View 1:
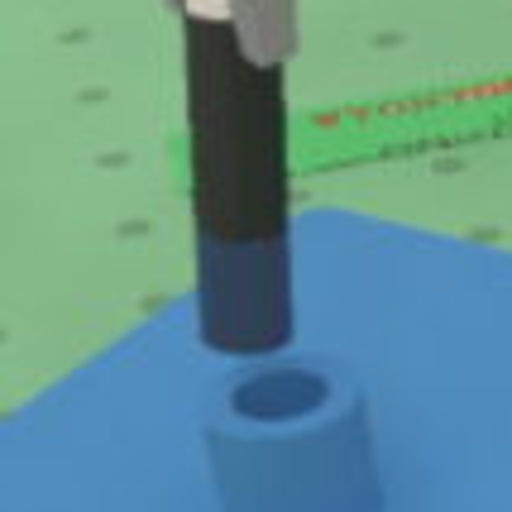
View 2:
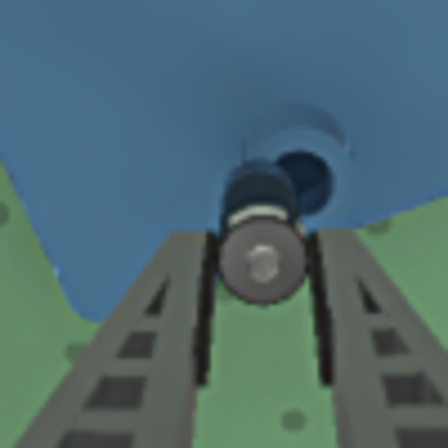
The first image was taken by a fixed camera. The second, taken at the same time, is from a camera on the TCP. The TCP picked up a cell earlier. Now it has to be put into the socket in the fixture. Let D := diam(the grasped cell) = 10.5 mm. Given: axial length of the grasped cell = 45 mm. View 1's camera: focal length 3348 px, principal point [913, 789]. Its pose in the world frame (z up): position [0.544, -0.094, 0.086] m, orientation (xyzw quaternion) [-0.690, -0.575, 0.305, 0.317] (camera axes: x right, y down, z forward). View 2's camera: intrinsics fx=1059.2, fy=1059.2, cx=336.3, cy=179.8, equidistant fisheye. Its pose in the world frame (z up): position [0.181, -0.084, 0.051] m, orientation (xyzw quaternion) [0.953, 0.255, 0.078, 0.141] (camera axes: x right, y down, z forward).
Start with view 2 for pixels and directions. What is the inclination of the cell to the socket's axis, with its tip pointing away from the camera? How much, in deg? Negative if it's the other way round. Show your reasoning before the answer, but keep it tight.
If it were straight, the cell would be seen about 19° from end-on
It's seen about 10° from end-on
Its back end leans 19 - 10 = 9° toward the camera, so its tip points away from the camera
Final answer: 9
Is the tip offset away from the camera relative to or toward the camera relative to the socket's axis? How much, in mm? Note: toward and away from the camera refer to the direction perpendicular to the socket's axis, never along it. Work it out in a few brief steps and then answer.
View 2: tip at [258, 192], socket at [299, 184]
View 1: tip at [246, 337], socket at [280, 395]
Let g be the gap along the axis, d the offset away from view 2's camera, and s the offset to the right in view 2
s ≈ -6.4 mm
In view 2 it looks 0.4 mm out along the axis: 0.32 g + 0.95 d + 0.06 s = 0.4
In view 1 it looks 6.9 mm out along the axis: 0.87 g - 0.24 d - 0.44 s = 6.9
Solving: g = 4.5 mm, d = -0.7 mm
Final answer: toward, 0.7 mm
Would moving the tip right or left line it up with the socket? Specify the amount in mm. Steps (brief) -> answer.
Tip at [258, 192], socket at [299, 184]
Gap along the axis ≈ 4.6 mm
Pushed straight in, it lands at [257, 183]
Its miss has a component of 41.1 px left
Scale that way ≈ 6.44 px/mm
Offset = 41.1 / 6.44 = 6.4 mm
Final answer: right, 6.4 mm
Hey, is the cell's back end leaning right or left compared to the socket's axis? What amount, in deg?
right, 1°
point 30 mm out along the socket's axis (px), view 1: [231, 152]
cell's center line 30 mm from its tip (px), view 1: [235, 82]
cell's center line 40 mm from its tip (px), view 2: [262, 253]
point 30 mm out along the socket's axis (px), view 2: [309, 257]
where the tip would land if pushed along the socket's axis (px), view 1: [254, 372]
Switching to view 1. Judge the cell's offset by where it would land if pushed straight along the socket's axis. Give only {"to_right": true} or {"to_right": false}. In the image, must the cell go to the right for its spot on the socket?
{"to_right": true}
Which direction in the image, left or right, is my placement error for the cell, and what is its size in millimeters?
Left, 2.4 mm
